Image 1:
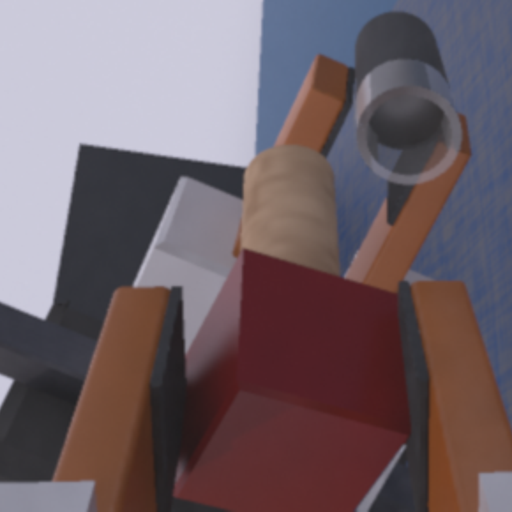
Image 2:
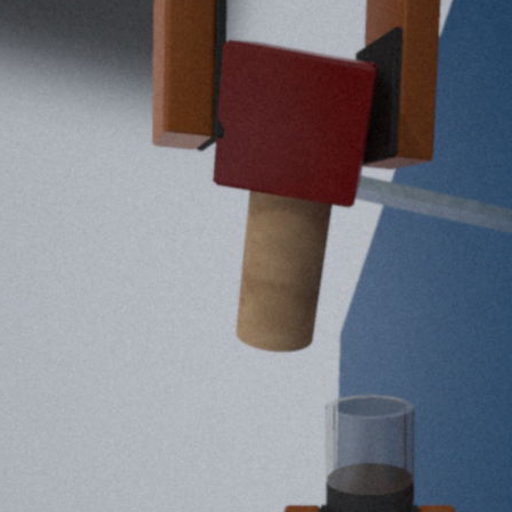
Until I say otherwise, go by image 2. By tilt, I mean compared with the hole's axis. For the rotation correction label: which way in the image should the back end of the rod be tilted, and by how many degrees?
Left, 8°
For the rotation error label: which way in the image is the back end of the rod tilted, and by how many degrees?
Right, 8°
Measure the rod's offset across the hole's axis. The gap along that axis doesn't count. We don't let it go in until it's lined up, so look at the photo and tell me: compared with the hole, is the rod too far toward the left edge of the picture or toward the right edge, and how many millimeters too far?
Toward the left edge, 13 mm
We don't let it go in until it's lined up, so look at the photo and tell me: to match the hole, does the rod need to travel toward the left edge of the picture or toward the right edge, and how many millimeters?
Toward the right edge, 13 mm
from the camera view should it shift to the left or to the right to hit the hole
to the right
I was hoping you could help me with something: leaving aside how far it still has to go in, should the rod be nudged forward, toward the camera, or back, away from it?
back
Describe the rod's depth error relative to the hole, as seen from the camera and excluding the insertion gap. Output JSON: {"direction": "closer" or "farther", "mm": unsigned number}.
{"direction": "closer", "mm": 5}
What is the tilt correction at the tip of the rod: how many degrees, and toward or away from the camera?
15° toward the camera
